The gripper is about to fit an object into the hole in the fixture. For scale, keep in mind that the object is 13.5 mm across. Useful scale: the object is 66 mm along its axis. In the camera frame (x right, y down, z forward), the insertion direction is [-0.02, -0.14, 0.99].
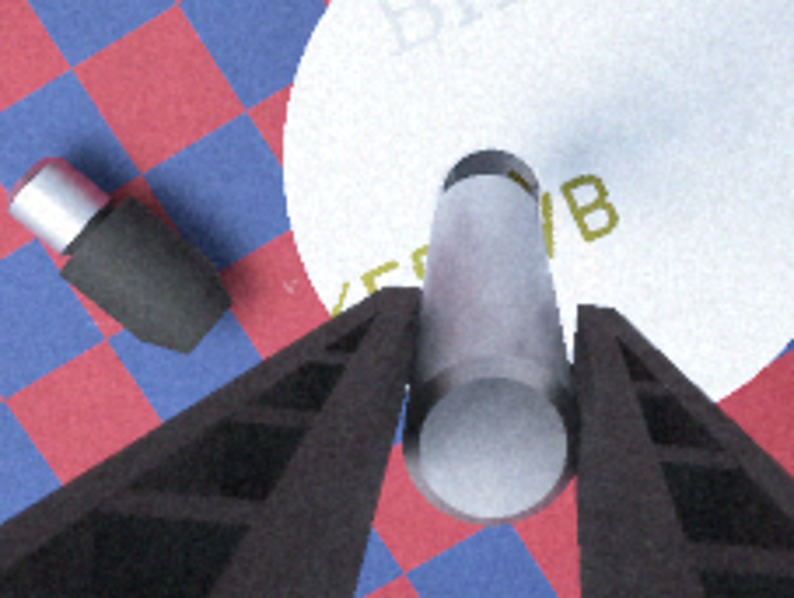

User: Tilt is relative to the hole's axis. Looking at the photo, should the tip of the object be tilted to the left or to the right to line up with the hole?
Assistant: To the right.
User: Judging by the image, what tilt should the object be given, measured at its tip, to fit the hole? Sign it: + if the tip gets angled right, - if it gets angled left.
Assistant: 3°
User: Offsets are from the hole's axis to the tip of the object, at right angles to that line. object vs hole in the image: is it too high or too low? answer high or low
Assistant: high
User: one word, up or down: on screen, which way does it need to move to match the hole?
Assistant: down
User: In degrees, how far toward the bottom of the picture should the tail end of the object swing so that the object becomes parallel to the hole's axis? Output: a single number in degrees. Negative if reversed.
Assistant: -1
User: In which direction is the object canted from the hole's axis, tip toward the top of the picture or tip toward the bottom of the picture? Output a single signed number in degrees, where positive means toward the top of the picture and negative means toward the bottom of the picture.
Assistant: 1
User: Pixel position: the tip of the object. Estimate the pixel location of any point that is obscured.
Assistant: (486, 225)
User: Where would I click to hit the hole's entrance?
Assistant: (491, 199)
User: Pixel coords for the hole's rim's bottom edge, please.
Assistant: (491, 248)
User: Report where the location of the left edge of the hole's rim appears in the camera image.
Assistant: (441, 199)
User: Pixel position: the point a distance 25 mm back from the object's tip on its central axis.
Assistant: (488, 285)
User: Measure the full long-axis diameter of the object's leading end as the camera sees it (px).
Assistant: 89
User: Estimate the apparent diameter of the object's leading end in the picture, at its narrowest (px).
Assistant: 86
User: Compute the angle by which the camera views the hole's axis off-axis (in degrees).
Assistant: 13
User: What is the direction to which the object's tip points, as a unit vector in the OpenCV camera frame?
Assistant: [-0.07, -0.15, 0.99]
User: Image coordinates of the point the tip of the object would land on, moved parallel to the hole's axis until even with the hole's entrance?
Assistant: (492, 190)
